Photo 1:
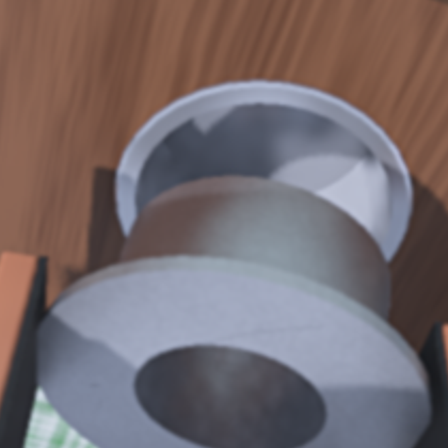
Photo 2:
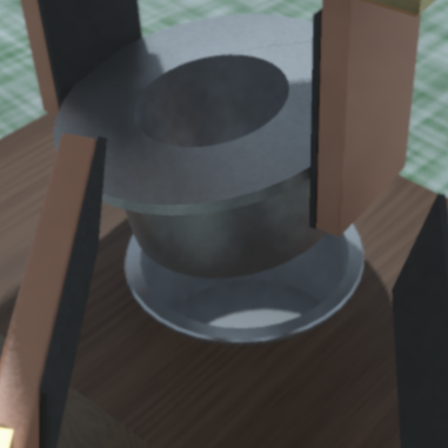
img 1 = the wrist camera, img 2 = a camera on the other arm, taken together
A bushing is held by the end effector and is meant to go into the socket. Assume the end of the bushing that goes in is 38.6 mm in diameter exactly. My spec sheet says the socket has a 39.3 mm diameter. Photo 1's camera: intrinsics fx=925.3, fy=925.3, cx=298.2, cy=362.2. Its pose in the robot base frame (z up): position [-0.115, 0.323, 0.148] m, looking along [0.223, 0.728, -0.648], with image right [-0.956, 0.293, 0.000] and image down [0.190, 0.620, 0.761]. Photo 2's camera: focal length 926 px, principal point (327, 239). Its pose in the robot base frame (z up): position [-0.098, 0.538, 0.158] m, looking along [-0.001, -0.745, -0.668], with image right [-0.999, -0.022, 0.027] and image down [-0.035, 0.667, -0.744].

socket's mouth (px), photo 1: (263, 213)
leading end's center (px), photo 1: (257, 276)
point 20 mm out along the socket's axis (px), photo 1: (260, 307)
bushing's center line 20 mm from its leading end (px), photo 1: (233, 389)
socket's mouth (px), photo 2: (245, 251)
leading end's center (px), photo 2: (237, 200)
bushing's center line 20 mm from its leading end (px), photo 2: (214, 109)
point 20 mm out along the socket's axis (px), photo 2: (241, 167)
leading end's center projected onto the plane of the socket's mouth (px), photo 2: (240, 253)
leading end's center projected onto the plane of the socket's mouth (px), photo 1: (259, 217)
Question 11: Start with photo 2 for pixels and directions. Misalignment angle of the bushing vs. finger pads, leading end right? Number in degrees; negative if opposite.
7
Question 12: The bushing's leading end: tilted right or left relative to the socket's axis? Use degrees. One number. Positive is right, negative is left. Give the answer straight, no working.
9
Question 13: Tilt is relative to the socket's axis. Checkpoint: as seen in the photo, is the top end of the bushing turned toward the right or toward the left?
left
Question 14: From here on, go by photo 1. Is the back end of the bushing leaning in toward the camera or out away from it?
away
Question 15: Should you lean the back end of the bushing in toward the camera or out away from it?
toward
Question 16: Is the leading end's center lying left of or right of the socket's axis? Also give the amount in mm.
left, 0.6 mm
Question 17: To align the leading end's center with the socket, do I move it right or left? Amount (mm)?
right, 0.6 mm
